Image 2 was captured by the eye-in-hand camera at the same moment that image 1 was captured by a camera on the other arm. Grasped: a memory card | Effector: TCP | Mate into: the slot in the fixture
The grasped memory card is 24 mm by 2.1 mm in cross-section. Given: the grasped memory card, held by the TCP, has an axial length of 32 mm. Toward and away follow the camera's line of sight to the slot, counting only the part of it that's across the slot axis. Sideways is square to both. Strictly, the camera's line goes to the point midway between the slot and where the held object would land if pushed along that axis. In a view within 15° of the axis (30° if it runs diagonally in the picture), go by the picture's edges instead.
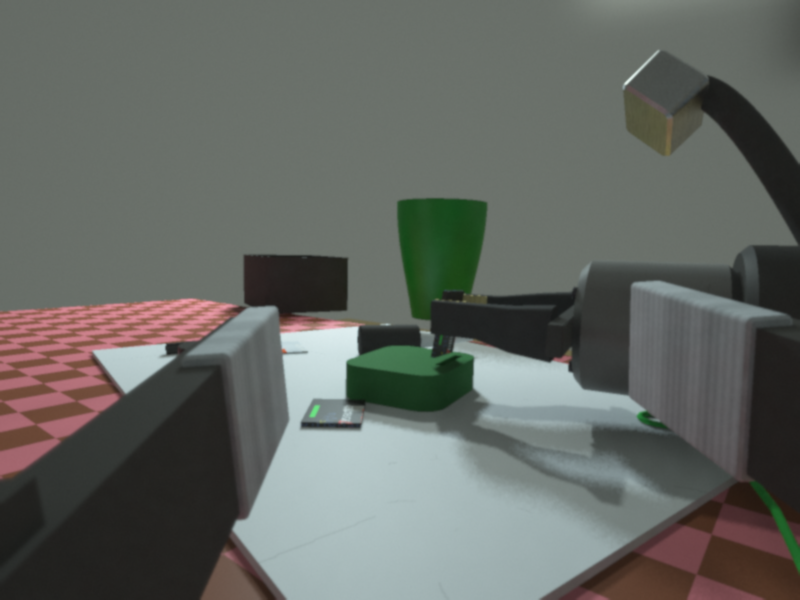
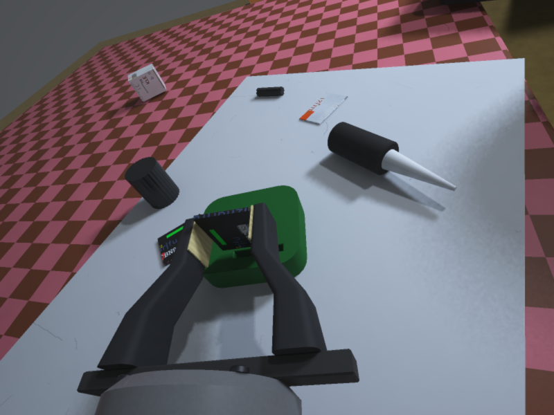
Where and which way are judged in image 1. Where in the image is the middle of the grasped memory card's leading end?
(442, 354)
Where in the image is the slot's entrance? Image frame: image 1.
(449, 360)
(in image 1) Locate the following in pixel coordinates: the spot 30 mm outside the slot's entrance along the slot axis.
(451, 300)
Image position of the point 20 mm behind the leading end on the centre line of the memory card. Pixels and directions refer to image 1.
(449, 315)
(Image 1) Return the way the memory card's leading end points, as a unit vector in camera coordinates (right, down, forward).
[-0.18, 0.98, 0.11]
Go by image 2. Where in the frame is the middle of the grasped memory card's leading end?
(246, 245)
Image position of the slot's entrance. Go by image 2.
(257, 251)
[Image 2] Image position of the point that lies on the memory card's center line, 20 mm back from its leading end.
(231, 227)
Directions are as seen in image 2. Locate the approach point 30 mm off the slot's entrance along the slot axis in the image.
(233, 214)
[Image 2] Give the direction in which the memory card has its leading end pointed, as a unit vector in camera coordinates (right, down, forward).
[0.22, 0.52, 0.82]
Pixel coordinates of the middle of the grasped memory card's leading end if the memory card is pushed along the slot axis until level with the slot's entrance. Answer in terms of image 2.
(248, 249)
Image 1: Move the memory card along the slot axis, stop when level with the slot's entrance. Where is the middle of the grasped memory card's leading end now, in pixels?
(441, 361)
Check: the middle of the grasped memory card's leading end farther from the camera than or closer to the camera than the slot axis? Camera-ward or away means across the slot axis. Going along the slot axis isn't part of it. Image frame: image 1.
closer
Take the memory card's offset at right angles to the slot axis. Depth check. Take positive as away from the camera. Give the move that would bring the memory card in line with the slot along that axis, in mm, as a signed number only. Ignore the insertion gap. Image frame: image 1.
+4.0
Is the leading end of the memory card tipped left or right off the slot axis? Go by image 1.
left
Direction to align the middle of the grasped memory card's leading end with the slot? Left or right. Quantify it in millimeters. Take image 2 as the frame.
3.3 mm right
